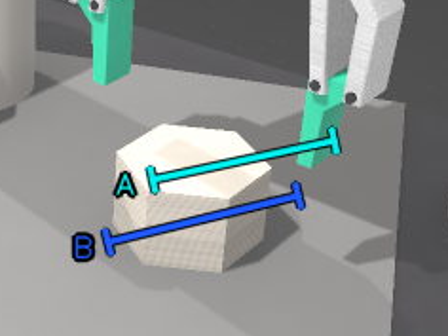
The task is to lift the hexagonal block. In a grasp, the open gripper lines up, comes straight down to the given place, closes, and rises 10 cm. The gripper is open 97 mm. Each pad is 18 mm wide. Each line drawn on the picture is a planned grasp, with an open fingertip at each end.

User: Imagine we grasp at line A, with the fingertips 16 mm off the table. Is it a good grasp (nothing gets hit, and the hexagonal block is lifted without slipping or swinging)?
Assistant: No
